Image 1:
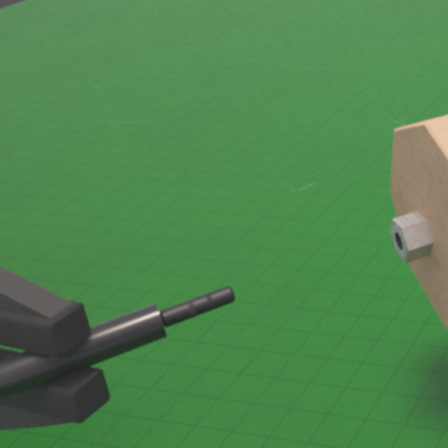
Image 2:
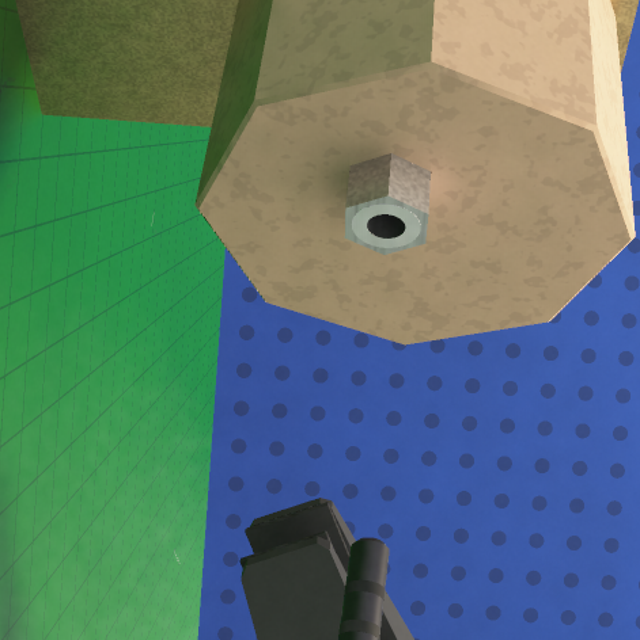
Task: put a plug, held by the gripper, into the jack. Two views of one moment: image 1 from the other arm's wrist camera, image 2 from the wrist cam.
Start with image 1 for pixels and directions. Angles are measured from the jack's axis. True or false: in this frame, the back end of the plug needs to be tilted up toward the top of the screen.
True
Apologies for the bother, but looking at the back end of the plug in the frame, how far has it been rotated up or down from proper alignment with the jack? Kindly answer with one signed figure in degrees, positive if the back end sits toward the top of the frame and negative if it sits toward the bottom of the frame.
-3°
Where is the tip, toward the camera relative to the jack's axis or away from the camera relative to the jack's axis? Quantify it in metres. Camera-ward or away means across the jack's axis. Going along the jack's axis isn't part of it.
toward, 0.001 m
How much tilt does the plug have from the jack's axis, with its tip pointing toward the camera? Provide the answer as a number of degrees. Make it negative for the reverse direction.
1
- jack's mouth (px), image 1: (398, 241)
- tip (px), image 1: (233, 293)
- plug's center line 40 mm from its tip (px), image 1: (11, 376)
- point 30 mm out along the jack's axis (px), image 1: (264, 285)
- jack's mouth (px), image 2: (386, 226)
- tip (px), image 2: (370, 543)
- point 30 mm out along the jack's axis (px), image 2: (366, 476)
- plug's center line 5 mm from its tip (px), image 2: (364, 597)
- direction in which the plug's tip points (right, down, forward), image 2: [0.08, -0.74, 0.67]
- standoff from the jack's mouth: 0.036 m
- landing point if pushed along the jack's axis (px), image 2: (394, 230)
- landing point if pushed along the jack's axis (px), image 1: (399, 238)
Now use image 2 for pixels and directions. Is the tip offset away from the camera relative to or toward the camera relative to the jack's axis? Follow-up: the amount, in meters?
away, 0.001 m
